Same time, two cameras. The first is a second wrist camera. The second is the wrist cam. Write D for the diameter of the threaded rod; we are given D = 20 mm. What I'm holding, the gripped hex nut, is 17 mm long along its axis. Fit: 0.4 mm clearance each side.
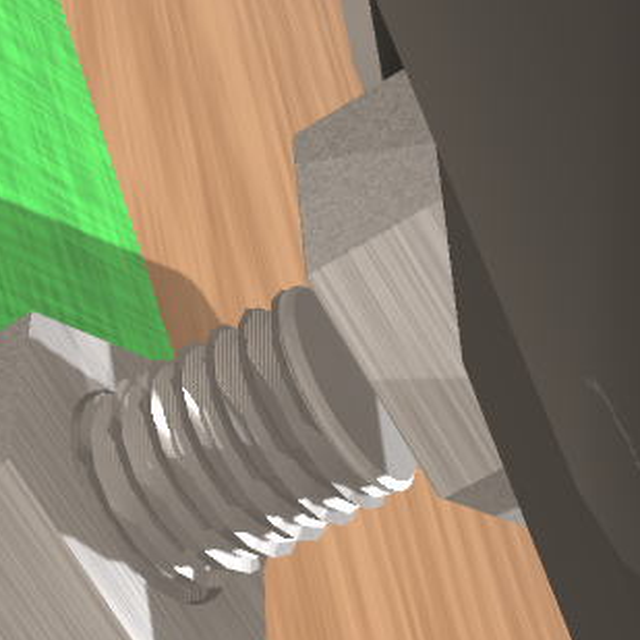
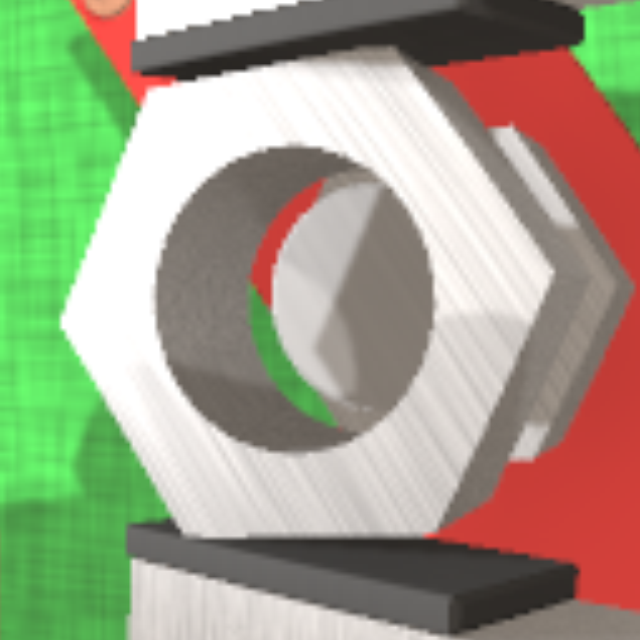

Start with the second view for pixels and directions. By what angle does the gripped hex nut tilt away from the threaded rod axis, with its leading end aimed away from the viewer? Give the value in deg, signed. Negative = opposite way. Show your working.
If it were straight, the gripped hex nut would be seen about 18° from end-on
It's seen about 18° from end-on
Its tail end leans 18 - 18 = 0°
=> 0

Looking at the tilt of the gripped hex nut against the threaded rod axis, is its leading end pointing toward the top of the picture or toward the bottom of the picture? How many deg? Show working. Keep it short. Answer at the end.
Leading end at [366, 300]
10 mm back along its center line: [323, 300]
If it were straight, that would be at [323, 300]
The difference has a component of 0.0 px toward the bottom of the picture
At about 13.91 px/mm, that's 0.0 / 13.91 = 0.0 mm
Its tail end leans asin(0.0 / 10) = 0° that way
=> 0 degrees

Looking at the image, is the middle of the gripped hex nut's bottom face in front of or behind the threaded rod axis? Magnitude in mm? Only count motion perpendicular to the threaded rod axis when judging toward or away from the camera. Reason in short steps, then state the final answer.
The second view: leading end at [366, 300], threaded rod at [372, 296]
The first view: leading end at [411, 340], threaded rod at [357, 384]
Let g be the gap along the axis, d the offset away from the second view's camera, and s the offset downward in the second view
s ≈ 0.4 mm
In the second view it looks 0.5 mm out along the axis: 0.31 g + 0.95 d - 0.01 s = 0.5
In the first view it looks 5.5 mm out along the axis: 0.95 g + 0.27 d + 0.15 s = 5.5
Solving: g = 6.1 mm, d = -1.5 mm
=> in front, 1.5 mm

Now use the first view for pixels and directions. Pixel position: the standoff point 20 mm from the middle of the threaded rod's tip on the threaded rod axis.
[566, 270]

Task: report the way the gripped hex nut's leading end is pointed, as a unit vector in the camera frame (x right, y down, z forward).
[-0.87, 0.44, 0.23]

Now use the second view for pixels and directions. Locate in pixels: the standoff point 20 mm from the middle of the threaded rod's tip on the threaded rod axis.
[286, 294]

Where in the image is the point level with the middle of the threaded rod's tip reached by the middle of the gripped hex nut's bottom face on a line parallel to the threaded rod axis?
[388, 301]

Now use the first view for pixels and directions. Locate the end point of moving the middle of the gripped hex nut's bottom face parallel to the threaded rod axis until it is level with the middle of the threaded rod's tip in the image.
[348, 375]
